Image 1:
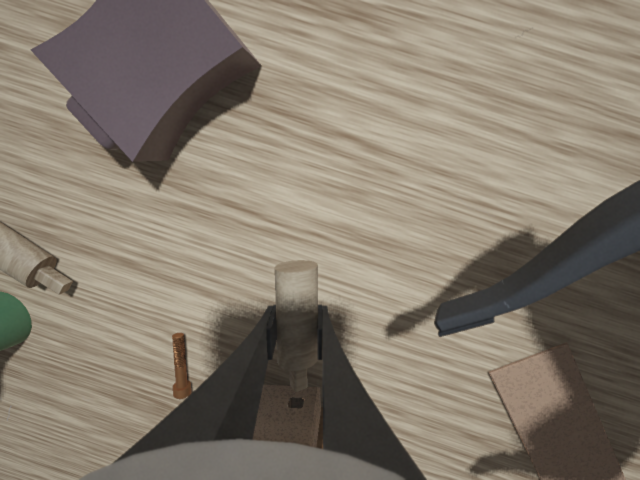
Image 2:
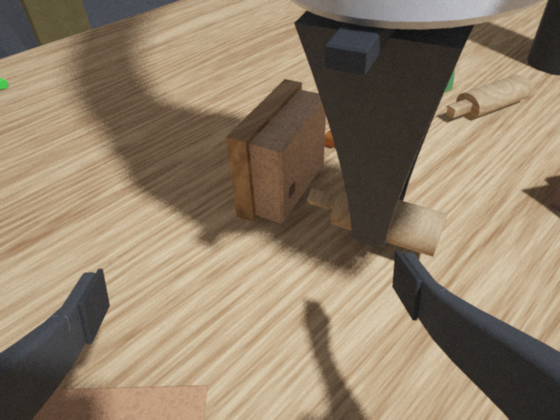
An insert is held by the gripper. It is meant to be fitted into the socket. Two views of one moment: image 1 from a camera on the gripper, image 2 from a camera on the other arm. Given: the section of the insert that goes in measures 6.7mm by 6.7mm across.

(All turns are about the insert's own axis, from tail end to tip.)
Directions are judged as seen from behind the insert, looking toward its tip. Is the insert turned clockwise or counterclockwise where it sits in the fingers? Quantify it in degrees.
counterclockwise, 31°
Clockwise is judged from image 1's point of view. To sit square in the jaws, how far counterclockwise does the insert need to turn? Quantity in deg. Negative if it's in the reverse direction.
-31
